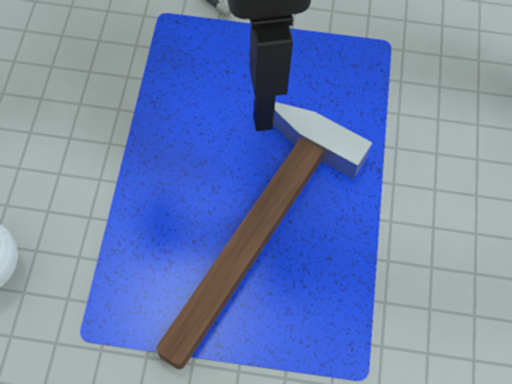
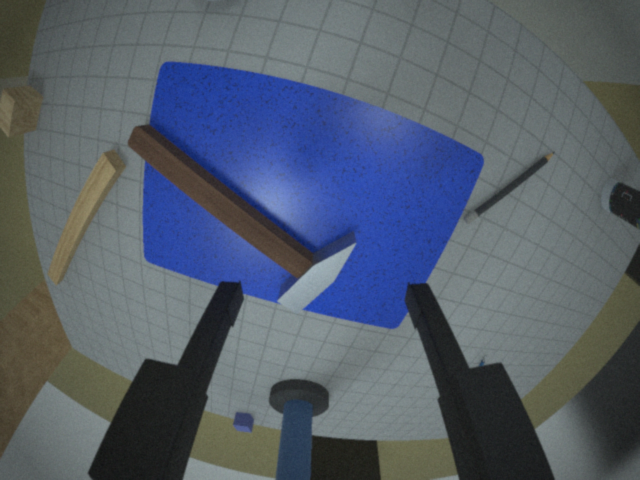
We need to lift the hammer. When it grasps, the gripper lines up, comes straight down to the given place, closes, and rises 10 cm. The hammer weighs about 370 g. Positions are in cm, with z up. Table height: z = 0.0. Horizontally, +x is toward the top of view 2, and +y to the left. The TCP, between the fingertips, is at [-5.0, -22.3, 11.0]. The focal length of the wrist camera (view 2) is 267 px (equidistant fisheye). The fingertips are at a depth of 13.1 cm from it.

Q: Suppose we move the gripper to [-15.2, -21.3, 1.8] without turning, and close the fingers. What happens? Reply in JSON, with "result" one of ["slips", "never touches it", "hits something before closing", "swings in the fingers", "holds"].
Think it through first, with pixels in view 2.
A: Open fingertips: [271, 315] and [355, 316]
Their height above the table: 1.8 cm
Way in: clear.
Between the pads: nothing. They close 0.2 cm to the side of it.
Answer: {"result": "never touches it"}

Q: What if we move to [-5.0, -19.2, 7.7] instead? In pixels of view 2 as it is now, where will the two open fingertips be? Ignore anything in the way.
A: [210, 256] and [341, 259]

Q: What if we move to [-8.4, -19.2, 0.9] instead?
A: [244, 251] and [336, 252]

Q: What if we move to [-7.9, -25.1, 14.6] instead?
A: [292, 385] and [460, 375]

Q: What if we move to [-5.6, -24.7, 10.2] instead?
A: [290, 291] and [439, 289]
